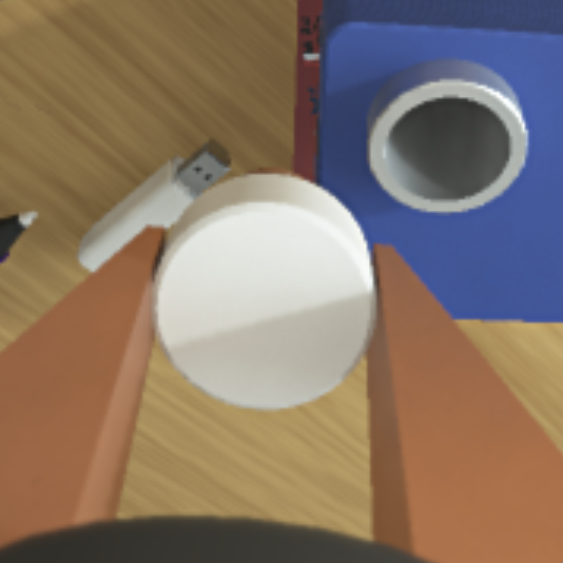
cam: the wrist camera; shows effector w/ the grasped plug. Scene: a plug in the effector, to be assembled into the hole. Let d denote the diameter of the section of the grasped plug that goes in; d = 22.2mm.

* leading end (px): [271, 214]
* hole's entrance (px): [448, 151]
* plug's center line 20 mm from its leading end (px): [268, 253]
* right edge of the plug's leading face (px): [319, 211]
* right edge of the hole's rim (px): [510, 149]
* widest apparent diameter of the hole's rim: 126 px
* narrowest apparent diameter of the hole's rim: 103 px
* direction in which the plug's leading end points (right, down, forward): [0.06, -0.33, 0.94]
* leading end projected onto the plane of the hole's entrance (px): [273, 182]
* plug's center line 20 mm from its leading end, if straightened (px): [264, 291]
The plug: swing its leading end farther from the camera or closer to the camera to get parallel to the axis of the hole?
closer
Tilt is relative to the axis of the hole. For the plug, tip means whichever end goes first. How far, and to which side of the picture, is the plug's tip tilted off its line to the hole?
2.8° to the left
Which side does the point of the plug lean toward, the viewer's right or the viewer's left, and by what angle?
The viewer's left, 2.8°
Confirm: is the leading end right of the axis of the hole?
no
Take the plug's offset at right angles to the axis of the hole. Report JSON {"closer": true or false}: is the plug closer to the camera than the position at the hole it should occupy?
{"closer": false}
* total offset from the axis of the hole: 32.2 mm
